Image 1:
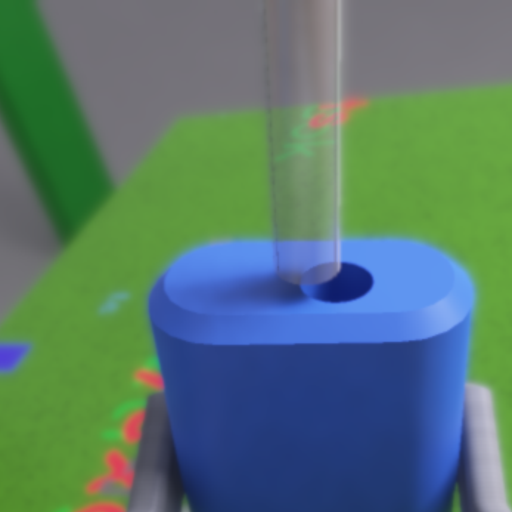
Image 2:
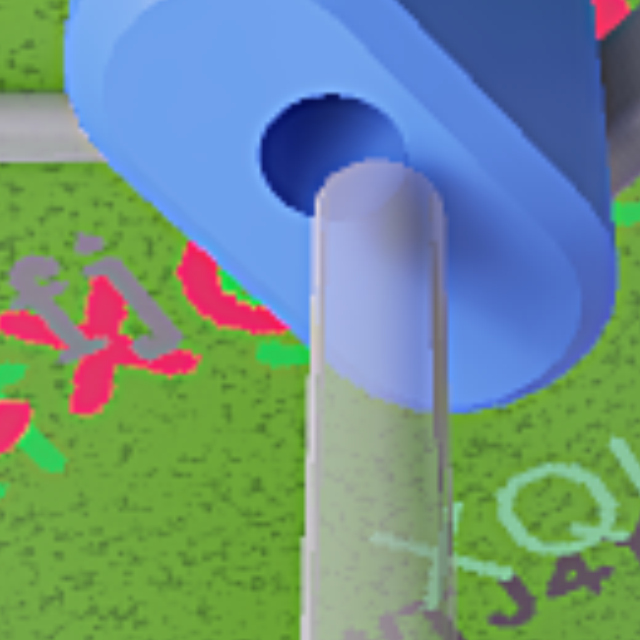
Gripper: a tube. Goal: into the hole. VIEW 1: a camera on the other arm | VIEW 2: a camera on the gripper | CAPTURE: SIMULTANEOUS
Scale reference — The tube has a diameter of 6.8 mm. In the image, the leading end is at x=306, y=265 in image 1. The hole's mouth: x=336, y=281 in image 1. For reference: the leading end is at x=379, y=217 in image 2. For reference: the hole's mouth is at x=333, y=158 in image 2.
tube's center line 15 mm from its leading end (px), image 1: x=303, y=127
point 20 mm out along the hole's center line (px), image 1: x=331, y=94
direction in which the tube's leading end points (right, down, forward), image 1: [-0.03, 0.76, 0.65]
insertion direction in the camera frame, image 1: [0.00, 0.78, 0.63]
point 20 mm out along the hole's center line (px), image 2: x=327, y=402
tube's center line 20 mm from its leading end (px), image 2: x=378, y=454
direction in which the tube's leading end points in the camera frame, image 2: [-0.05, -0.71, 0.70]
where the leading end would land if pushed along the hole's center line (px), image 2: x=379, y=190
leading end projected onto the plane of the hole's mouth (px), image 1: x=308, y=284
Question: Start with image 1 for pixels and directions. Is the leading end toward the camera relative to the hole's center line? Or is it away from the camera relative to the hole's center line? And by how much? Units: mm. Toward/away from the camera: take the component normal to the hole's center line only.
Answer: 0.4 mm toward
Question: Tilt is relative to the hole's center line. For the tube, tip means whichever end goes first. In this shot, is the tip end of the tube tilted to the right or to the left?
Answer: It's tilted to the left.
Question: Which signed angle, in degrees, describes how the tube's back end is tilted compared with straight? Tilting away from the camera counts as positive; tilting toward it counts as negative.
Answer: -1.6°
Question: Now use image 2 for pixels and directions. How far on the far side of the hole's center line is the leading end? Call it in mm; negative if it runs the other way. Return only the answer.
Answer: 1.9
